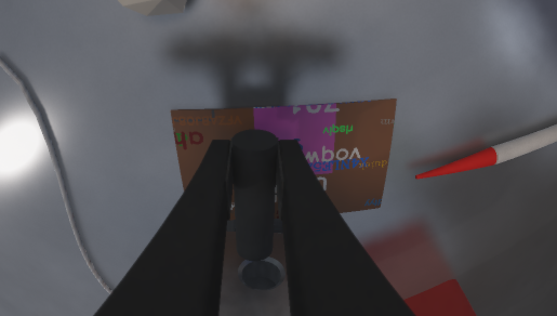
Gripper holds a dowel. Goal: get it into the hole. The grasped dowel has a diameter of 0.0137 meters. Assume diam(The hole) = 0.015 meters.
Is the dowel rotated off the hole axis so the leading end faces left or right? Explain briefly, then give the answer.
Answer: Leading end at (254, 248)
30 mm back along its center line: (254, 188)
If it were straight, that would be at (258, 188)
The difference has a component of 4.1 px left
At about 3.04 px/mm, that's 4.1 / 3.04 = 1.3 mm
Its tail end leans asin(1.3 / 30) = 2° that way, so its leading end points right
Answer: Right

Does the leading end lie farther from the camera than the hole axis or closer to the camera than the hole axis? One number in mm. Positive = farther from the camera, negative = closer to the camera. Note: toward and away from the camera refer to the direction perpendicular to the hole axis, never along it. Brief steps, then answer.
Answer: Leading end at (254, 248), hole at (261, 272)
Gap along the axis ≈ 7.3 mm
Pushed straight in, it lands at (253, 259)
Its miss has a component of 12.1 px farther from the camera
Scale that way ≈ 1.89 px/mm
Offset = 12.1 / 1.89 = 6.4 mm
Answer: +6.4

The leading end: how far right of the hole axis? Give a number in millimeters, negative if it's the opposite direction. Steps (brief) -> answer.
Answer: Leading end at (254, 248), hole at (261, 272)
Gap along the axis ≈ 7.3 mm
Pushed straight in, it lands at (253, 259)
Its miss has a component of 8.9 px left
Scale that way ≈ 2.61 px/mm
Offset = 8.9 / 2.61 = 3.4 mm
Answer: -3.4
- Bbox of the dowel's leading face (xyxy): [236, 235, 272, 261]
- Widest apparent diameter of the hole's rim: 40 px
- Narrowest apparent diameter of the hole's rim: 29 px
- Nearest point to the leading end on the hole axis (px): (262, 260)
